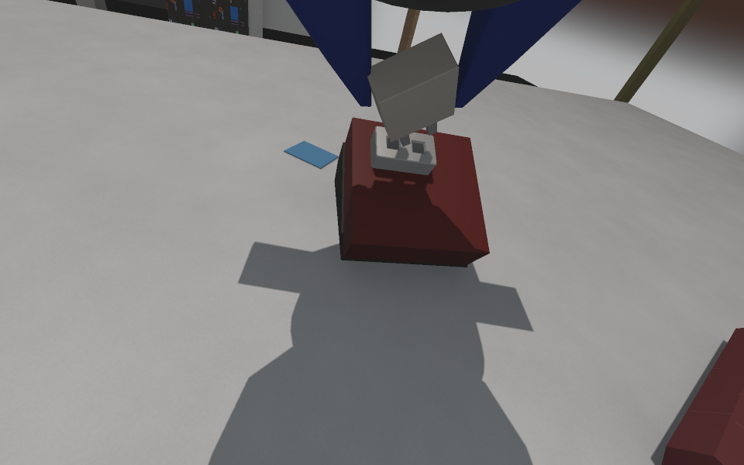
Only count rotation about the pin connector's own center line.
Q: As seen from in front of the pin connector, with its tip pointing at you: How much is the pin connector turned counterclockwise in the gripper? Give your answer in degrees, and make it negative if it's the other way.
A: -21
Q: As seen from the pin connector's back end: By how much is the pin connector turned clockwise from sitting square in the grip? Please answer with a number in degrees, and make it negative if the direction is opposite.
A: -21
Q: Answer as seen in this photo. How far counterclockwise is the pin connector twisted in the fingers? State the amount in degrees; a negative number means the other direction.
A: +21
